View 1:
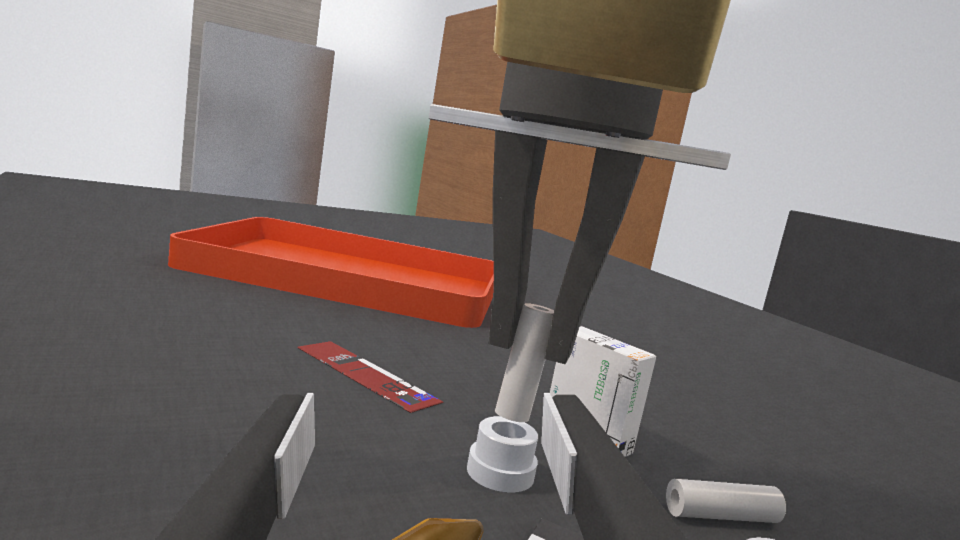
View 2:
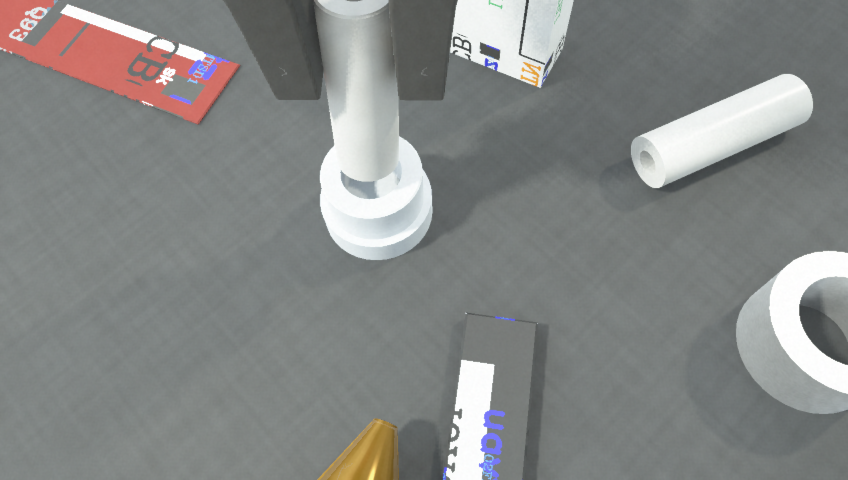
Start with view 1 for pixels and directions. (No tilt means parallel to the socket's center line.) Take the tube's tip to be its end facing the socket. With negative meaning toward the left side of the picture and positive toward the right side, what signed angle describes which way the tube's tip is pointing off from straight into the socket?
-4°
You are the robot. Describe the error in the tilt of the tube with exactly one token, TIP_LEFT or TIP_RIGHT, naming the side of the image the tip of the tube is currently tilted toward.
TIP_LEFT
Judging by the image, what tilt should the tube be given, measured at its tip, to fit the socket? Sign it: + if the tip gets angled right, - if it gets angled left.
4°
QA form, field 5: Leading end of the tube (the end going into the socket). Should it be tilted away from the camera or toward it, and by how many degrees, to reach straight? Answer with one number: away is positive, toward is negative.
5°
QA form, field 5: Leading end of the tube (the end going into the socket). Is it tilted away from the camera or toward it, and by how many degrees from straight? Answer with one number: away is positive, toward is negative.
-5°
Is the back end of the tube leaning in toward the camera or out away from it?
away
